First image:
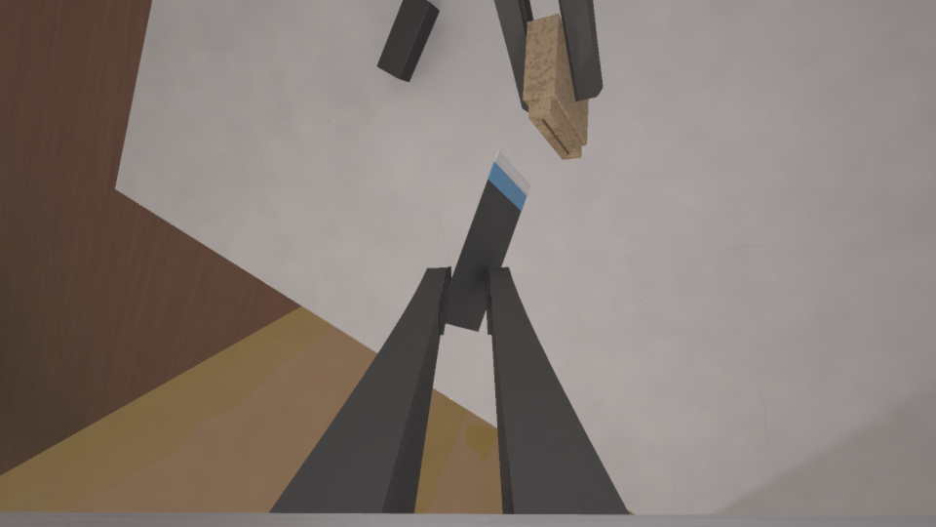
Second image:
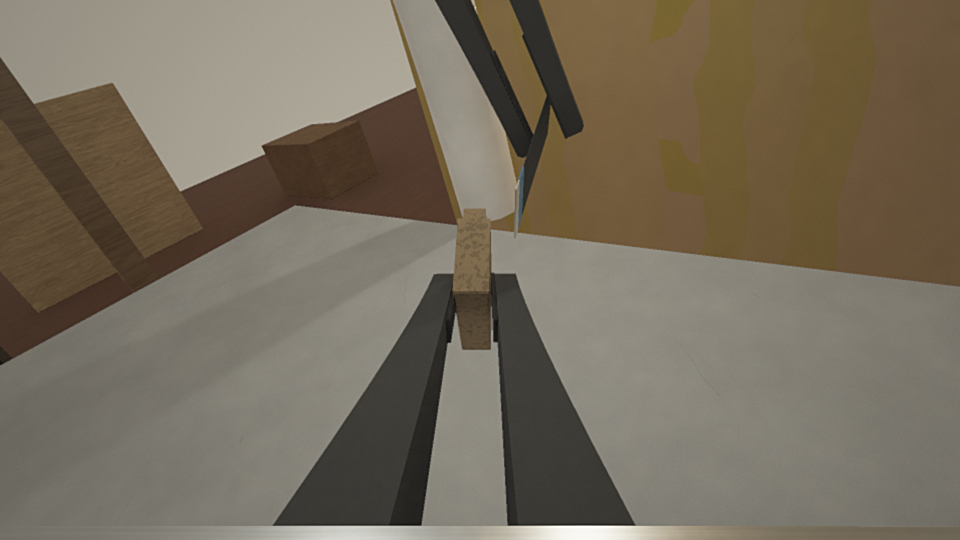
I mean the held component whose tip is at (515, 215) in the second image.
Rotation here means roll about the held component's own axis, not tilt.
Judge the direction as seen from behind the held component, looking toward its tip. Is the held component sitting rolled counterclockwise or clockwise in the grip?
Counterclockwise
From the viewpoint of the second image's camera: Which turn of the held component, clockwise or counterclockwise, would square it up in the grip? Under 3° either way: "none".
Counterclockwise
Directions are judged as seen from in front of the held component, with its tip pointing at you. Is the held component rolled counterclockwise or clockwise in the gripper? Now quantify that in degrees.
Clockwise, 27.6°
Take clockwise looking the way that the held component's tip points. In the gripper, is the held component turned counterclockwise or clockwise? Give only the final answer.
Counterclockwise
